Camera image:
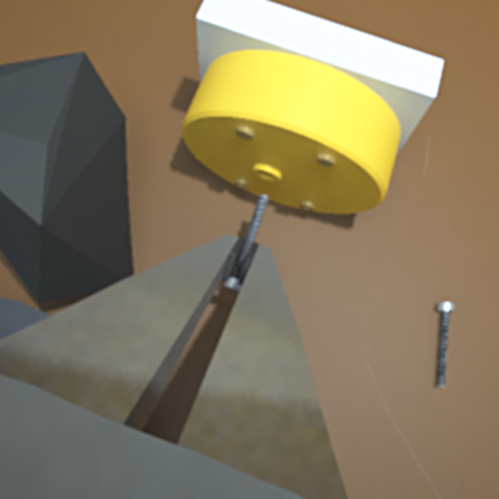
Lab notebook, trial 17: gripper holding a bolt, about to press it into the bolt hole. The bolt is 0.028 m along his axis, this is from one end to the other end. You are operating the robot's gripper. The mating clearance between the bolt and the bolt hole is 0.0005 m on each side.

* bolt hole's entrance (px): (265, 175)
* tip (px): (264, 196)
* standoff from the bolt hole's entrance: 6 mm
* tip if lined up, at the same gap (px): (258, 195)
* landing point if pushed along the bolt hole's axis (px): (271, 176)
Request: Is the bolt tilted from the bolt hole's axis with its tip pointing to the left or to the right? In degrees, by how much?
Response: left, 1°
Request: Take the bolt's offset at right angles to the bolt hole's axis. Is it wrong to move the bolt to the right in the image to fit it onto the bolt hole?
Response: Yes
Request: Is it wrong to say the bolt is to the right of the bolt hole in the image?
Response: No
